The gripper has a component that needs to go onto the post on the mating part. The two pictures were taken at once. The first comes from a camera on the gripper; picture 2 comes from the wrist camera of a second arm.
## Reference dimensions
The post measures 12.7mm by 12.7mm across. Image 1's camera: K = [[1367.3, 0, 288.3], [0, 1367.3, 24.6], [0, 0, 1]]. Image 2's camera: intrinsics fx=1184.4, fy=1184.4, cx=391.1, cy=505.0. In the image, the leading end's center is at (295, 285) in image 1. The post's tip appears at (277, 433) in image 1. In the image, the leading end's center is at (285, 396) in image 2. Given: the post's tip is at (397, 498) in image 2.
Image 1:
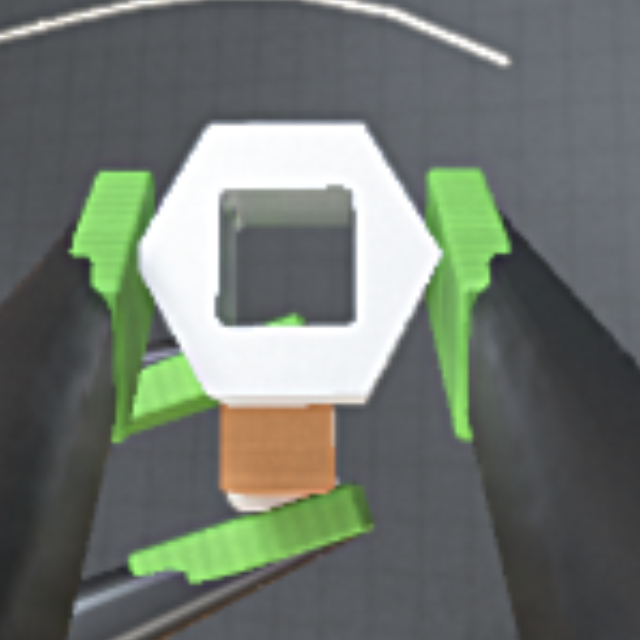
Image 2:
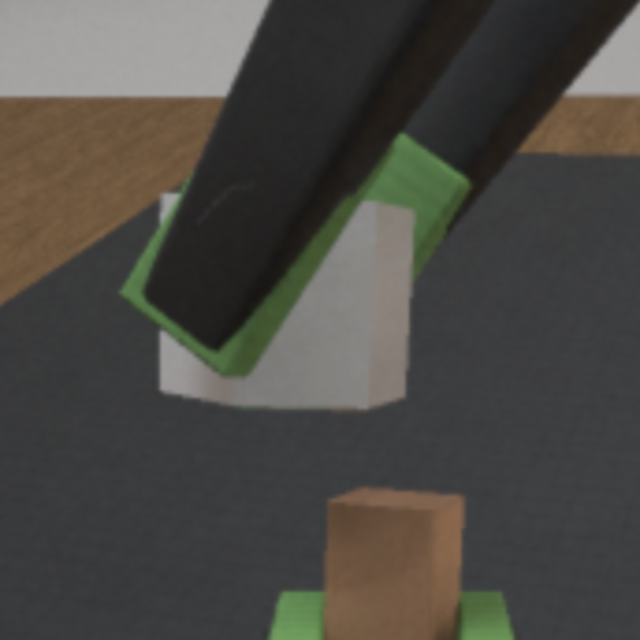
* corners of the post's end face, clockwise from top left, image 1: (221, 375), (333, 374), (334, 492), (220, 492)
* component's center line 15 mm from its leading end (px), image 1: (289, 266)
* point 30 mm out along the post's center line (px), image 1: (274, 417)
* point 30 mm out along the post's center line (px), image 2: (408, 227)
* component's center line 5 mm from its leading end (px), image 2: (286, 353)
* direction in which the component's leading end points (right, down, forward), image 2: [-0.05, 0.98, 0.20]
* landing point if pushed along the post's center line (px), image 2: (282, 486)
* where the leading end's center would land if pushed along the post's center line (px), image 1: (295, 299)
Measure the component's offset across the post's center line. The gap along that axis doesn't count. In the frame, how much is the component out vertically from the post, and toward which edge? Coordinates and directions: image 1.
14.9 mm, toward the top edge
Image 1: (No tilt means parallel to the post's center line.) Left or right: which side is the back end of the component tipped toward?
Left
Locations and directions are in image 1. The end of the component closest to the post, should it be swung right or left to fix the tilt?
It should be swung left.
